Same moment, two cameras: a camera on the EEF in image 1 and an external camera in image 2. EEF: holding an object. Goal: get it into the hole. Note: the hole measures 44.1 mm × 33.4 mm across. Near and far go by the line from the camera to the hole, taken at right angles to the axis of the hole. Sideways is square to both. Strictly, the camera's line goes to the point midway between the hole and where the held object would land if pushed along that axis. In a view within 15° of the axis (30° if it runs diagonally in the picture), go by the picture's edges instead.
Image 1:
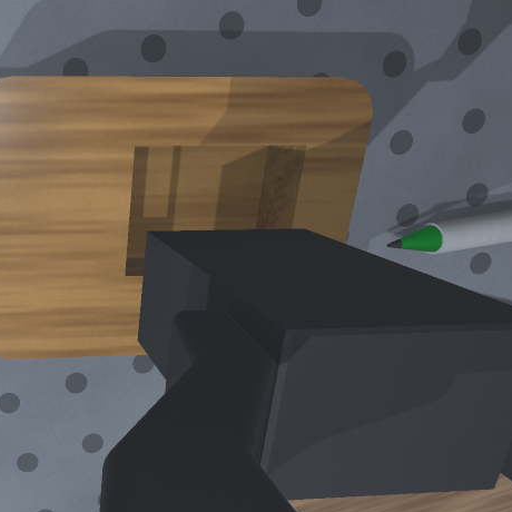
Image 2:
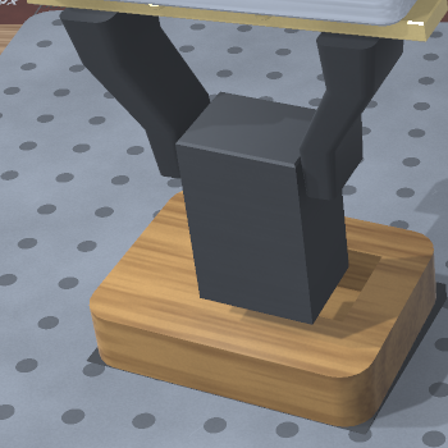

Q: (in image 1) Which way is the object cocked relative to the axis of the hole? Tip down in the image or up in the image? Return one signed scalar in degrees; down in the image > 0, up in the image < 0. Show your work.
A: Tip at (217, 285)
50 mm back along its center line: (347, 379)
If it were straight, that would be at (347, 379)
The difference has a component of 0.0 px up in the image
At about 6.18 px/mm, that's 0.0 / 6.18 = 0.0 mm
Its rear end leans asin(0.0 / 50) = 0° that way
Final answer: 0
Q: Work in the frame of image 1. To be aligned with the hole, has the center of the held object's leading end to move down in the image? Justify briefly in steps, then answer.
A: Tip at (217, 285), hole at (213, 212)
Gap along the axis ≈ 9.5 mm
Pushed straight in, it lands at (202, 274)
Its miss has a component of 58.5 px down in the image
Scale that way ≈ 3.93 px/mm
Offset = 58.5 / 3.93 = 14.9 mm
Final answer: no
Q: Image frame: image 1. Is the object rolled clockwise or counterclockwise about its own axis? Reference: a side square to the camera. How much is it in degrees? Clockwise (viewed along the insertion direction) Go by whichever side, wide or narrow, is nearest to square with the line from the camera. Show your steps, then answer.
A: Across its tip, its midline runs from (210, 334) to (224, 232)
Square to the camera, that would run from (182, 326) to (254, 241)
So it's rolled about 35° counterclockwise
Final answer: counterclockwise, 35°
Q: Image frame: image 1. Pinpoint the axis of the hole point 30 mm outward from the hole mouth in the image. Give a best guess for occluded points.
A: (274, 240)
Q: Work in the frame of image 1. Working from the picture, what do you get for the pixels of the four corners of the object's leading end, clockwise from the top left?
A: (148, 233), (299, 230), (280, 332), (139, 336)
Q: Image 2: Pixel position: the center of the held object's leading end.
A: (275, 283)
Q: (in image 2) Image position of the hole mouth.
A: (301, 274)
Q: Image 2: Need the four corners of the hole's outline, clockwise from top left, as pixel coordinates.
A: (264, 230), (382, 256), (342, 321), (219, 292)
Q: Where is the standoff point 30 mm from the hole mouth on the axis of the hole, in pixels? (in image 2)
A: (293, 203)
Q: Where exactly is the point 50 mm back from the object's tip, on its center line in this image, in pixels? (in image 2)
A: (259, 158)
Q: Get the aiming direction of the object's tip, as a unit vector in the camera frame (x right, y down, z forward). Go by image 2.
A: [0.06, 0.85, 0.52]
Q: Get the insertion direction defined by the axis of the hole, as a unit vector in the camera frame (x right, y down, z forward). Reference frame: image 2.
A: [0.06, 0.85, 0.52]
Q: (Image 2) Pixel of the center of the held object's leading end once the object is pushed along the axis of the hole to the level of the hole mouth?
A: (278, 306)
